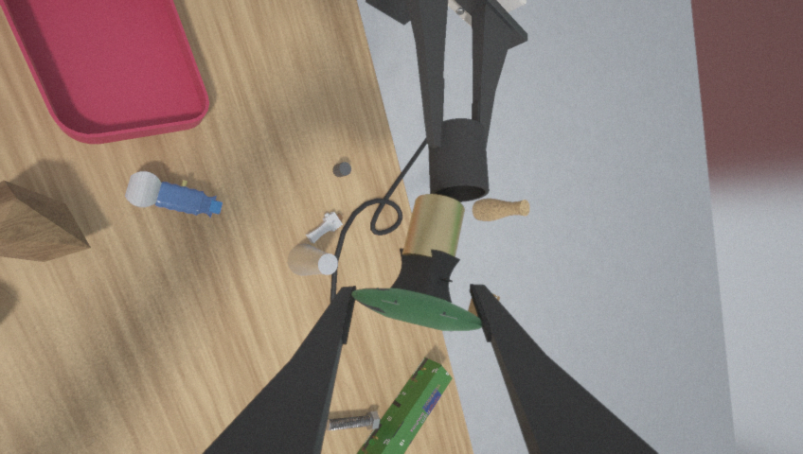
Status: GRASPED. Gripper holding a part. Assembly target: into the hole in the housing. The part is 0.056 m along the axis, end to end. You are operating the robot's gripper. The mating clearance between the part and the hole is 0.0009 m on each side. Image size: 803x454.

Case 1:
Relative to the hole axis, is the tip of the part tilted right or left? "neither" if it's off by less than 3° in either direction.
right

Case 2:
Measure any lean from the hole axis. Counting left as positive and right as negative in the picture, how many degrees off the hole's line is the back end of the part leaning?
14°

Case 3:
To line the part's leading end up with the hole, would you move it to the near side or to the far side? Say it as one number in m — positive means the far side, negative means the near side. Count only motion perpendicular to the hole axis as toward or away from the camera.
0.0121

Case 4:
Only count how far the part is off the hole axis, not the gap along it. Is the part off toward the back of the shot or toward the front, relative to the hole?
Toward the front

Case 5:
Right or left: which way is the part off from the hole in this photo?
It's off to the left.

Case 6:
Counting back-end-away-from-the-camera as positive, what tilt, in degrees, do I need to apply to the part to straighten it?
3 degrees

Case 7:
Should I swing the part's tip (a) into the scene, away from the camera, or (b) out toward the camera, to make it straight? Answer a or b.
b
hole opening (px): (459, 194)
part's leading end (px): (440, 203)
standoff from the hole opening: 0.0078 m
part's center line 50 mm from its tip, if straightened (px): (444, 313)
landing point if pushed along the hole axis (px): (439, 187)
